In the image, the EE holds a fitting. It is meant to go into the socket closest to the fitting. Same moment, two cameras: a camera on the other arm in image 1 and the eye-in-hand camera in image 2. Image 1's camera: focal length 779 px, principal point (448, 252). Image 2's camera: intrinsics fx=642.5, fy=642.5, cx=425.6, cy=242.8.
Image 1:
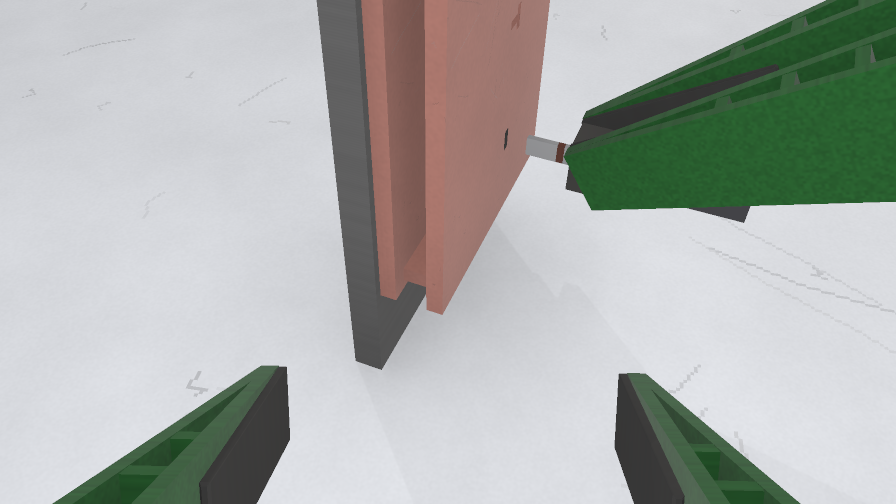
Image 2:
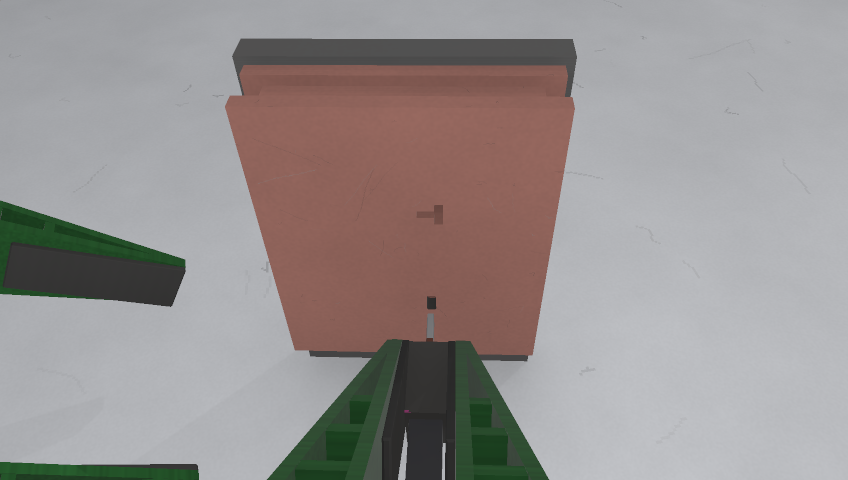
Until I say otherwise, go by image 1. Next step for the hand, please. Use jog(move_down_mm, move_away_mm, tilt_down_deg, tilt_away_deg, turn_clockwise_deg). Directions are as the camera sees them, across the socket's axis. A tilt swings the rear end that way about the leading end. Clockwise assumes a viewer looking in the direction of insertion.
jog(0.0, 0.0, 0, 0, 0)
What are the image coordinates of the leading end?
(527, 144)
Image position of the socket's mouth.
(506, 139)
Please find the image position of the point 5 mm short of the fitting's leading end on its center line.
(552, 150)
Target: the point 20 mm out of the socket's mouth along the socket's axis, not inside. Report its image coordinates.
(608, 164)
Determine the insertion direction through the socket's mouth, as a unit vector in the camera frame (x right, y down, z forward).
[-0.93, -0.27, 0.26]
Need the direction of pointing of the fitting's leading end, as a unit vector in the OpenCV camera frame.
[-0.93, -0.27, 0.26]
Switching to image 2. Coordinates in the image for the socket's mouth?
(431, 302)
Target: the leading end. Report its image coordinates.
(430, 319)
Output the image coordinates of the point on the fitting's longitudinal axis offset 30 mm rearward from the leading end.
(424, 461)
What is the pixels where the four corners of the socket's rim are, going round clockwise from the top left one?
(426, 295), (436, 295), (436, 309), (427, 309)
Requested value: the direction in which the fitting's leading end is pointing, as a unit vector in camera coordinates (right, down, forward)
[0.04, -0.72, 0.70]
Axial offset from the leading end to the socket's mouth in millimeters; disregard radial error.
4 mm
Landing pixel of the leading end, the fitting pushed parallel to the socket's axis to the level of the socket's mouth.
(431, 302)
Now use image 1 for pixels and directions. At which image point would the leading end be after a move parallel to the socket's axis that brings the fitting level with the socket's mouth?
(506, 139)
